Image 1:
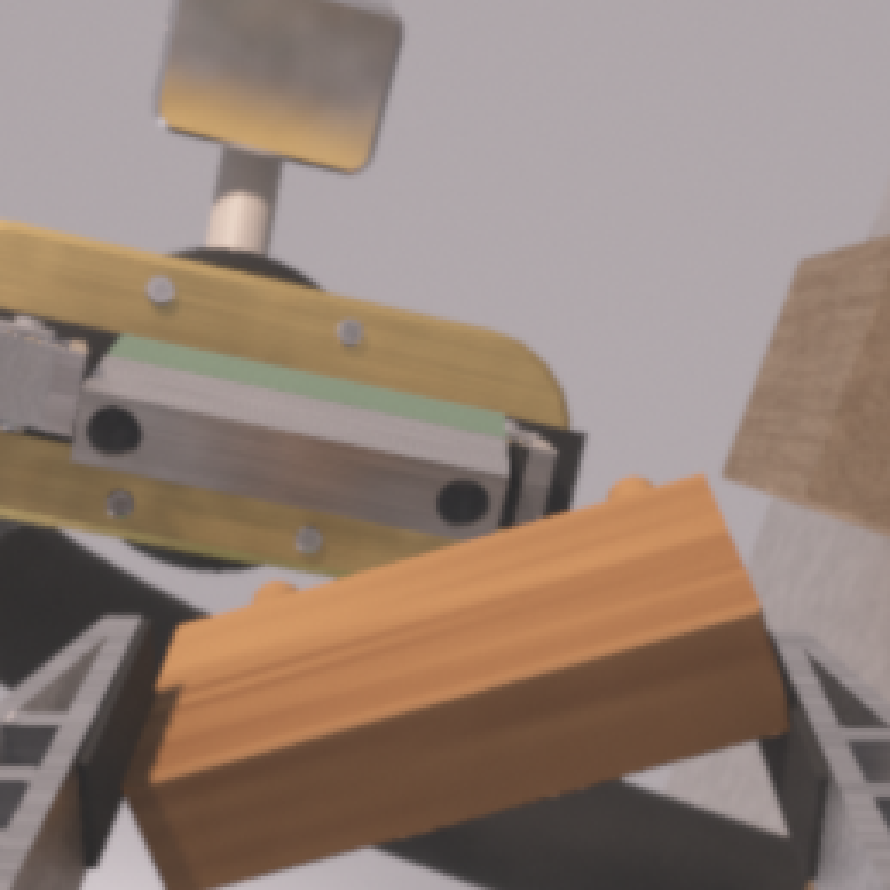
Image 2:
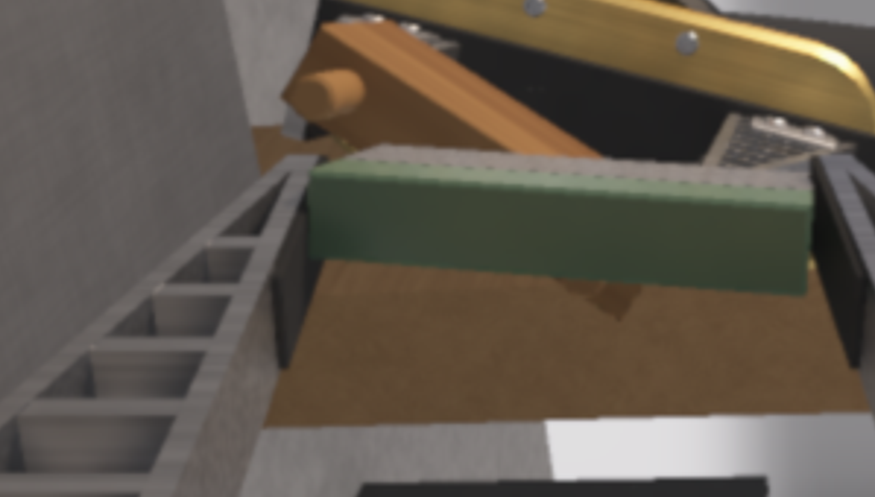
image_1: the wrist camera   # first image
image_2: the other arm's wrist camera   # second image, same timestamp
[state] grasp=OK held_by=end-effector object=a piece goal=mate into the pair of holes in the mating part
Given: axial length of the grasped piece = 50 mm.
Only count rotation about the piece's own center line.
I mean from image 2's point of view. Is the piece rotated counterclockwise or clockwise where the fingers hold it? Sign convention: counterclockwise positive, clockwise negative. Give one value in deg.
-18.3
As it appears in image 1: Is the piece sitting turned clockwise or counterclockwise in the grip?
Counterclockwise
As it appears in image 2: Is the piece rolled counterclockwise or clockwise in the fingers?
Clockwise
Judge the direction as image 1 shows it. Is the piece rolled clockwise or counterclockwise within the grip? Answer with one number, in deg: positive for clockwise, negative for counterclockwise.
-18.3
